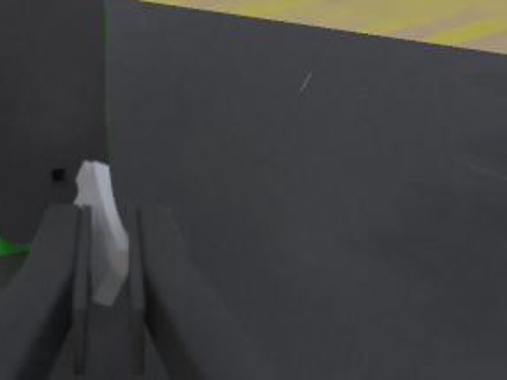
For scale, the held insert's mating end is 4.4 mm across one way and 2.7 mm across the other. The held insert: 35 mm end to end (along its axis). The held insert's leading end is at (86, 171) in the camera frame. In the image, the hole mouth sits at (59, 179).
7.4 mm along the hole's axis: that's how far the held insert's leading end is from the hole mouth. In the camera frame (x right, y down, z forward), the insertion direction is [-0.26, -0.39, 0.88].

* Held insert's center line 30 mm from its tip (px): (110, 260)
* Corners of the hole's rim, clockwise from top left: (51, 169), (66, 167), (68, 188), (52, 190)
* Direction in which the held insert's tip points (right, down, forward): [-0.16, -0.39, 0.91]
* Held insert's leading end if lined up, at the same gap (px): (67, 197)
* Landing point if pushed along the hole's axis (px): (78, 154)

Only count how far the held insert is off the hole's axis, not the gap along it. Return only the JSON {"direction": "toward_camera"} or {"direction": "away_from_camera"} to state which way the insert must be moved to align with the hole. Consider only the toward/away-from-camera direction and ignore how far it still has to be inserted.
{"direction": "away_from_camera"}

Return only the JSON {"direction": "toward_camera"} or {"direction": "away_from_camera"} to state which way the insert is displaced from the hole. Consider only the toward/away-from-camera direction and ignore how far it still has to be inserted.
{"direction": "toward_camera"}

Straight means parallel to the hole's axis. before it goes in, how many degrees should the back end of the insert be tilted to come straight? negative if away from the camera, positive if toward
-2°

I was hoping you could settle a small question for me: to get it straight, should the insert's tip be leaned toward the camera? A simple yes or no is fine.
Yes

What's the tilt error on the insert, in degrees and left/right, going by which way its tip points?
5° right

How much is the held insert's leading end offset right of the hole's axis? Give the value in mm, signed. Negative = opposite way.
5.6

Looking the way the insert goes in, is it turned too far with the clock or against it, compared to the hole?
With it

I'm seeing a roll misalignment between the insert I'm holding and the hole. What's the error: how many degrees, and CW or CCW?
25° CW

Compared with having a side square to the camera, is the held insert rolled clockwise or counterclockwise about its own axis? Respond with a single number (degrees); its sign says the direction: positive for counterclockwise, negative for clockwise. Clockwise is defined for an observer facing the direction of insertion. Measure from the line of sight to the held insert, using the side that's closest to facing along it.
-36

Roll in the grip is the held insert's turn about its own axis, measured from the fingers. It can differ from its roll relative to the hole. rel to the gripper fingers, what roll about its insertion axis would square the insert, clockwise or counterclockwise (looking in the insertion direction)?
counterclockwise
